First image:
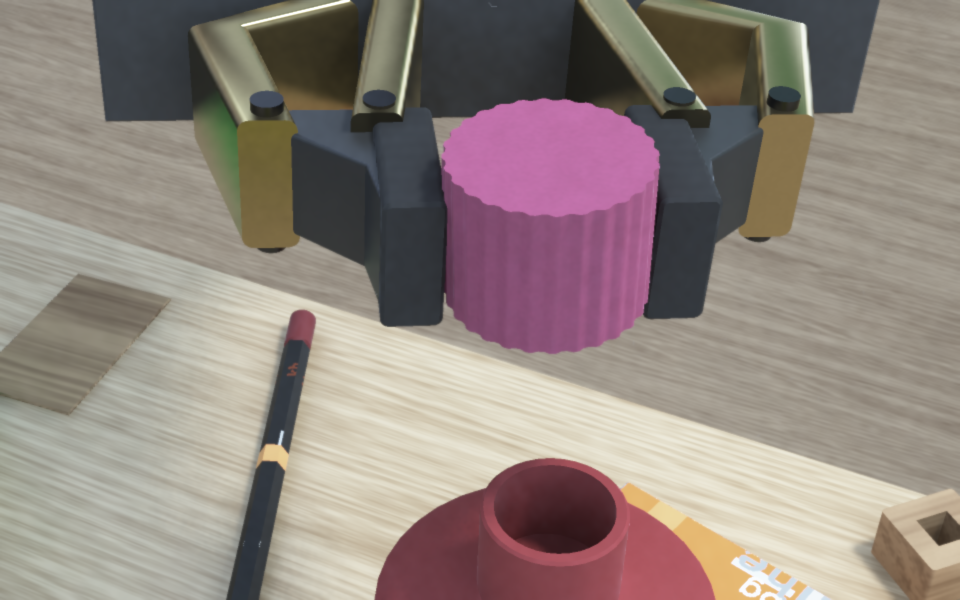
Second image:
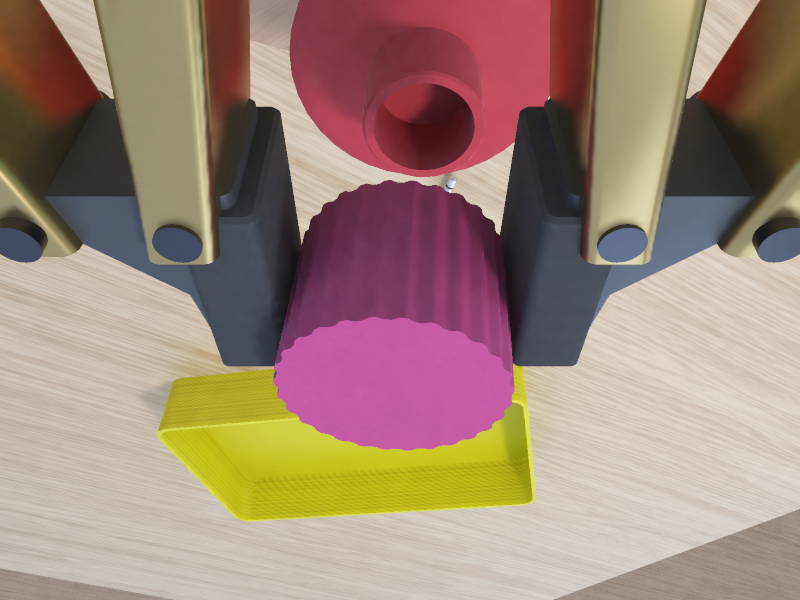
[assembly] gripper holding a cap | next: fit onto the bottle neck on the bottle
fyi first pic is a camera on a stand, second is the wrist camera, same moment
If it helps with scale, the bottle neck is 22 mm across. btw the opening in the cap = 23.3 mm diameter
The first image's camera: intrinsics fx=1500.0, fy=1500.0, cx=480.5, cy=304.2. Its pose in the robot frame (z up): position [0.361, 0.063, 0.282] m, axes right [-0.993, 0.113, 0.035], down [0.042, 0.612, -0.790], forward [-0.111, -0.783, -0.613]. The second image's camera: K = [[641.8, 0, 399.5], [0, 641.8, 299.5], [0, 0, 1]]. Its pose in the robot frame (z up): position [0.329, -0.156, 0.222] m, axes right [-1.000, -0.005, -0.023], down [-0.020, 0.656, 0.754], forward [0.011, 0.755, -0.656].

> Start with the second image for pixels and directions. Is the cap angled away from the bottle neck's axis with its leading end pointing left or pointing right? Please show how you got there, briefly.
Leading end at [403, 260]
20 mm back along its center line: [393, 385]
If it were straight, that would be at [399, 385]
The difference has a component of 6.2 px left
At about 8.76 px/mm, that's 6.2 / 8.76 = 0.7 mm
Its rear end leans asin(0.7 / 20) = 2° that way, so its leading end points right
Final answer: Right
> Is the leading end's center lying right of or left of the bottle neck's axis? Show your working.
Leading end at [403, 260], bottle neck at [423, 129]
Gap along the axis ≈ 37.1 mm
Pushed straight on, it lands at [407, 106]
Its miss has a component of 16.9 px left
Scale that way ≈ 5.71 px/mm
Offset = 16.9 / 5.71 = 3.0 mm
Final answer: Left
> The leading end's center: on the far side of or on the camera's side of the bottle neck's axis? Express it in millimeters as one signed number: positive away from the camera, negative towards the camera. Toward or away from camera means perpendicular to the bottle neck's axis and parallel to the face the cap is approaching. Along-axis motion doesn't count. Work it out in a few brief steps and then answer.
The second image: leading end at [403, 260], bottle neck at [423, 129]
The first image: leading end at [545, 288], bottle neck at [555, 508]
Let g be the gap along the axis, d the offset away from the second image's camera, and s the offset to the right in the second image
s ≈ -3.0 mm
In the second image it looks 17.0 mm out along the axis: 0.56 g + 0.83 d + 0.02 s = 17.0
In the first image it looks 28.7 mm out along the axis: 0.7 g - 0.69 d + 0.16 s = 28.7
Solving: g = 37.2 mm, d = -4.5 mm
Final answer: -4.5
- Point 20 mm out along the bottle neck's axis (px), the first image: [564, 405]
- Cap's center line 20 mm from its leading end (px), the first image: [550, 161]
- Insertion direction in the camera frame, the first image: [-0.03, 0.79, 0.61]
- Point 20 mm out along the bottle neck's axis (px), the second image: [424, 203]
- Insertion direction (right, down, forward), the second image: [0.02, -0.75, 0.66]
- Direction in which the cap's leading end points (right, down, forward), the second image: [0.06, -0.76, 0.65]
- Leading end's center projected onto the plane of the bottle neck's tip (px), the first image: [530, 487]
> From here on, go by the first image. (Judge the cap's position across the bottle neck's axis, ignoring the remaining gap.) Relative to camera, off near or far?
Far
